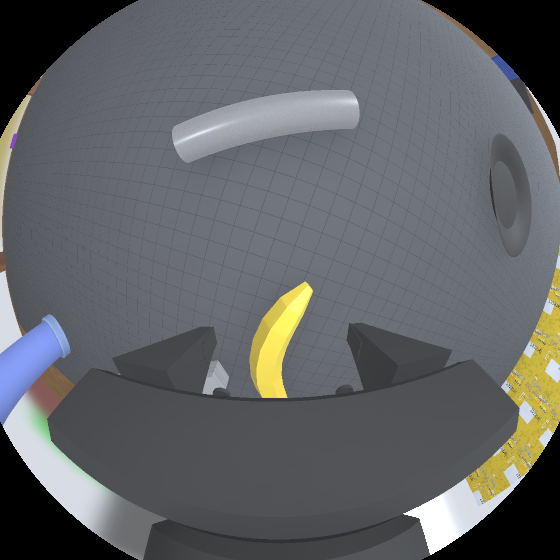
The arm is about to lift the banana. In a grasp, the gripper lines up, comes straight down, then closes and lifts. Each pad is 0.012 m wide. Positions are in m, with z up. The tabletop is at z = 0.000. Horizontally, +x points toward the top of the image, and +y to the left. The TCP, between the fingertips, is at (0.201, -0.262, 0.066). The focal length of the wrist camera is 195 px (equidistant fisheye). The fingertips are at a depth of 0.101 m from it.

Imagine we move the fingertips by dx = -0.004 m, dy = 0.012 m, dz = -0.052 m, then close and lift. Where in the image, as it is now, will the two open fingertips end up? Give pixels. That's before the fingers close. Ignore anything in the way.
(219, 303) and (311, 301)

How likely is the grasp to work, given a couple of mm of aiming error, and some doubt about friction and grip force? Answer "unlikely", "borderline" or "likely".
borderline
